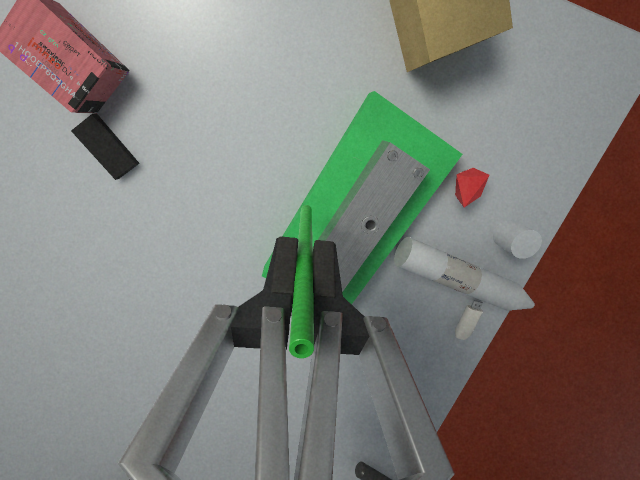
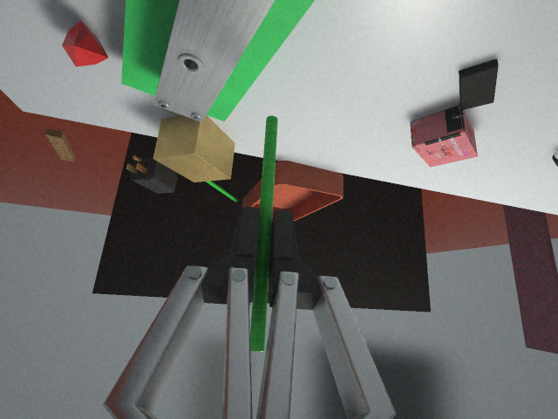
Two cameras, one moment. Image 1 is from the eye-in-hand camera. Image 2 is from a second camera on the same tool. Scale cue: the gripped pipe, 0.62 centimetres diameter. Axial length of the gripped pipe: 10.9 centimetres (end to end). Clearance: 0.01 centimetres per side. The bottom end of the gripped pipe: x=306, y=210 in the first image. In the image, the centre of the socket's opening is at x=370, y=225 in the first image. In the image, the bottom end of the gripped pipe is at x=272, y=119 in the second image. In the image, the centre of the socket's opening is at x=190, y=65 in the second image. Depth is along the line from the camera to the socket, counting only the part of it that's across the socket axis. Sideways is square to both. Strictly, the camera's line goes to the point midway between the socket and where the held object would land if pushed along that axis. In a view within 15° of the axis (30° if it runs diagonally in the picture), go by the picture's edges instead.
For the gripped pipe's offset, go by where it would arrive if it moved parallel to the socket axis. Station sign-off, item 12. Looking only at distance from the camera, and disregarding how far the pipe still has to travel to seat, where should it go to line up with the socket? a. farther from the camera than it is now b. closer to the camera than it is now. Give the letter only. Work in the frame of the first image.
a

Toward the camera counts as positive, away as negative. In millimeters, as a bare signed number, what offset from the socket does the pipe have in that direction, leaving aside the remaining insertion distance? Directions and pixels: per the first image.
29.1

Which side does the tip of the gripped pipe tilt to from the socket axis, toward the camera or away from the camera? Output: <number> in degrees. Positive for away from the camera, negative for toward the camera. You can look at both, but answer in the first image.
-2

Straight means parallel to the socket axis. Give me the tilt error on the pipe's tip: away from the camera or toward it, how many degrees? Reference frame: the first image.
Toward the camera, 2°
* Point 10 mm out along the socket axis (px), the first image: x=374, y=230
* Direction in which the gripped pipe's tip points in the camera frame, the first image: [-0.03, -0.40, 0.92]
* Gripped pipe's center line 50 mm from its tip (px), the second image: x=266, y=210
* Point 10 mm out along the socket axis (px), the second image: x=187, y=82
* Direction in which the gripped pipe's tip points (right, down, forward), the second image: [0.05, -0.95, 0.31]
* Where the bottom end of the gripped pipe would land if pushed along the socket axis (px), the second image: x=274, y=91
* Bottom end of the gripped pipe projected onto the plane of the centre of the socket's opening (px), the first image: x=306, y=202

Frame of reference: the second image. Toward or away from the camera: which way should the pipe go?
Toward the camera

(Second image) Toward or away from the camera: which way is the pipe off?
Away from the camera
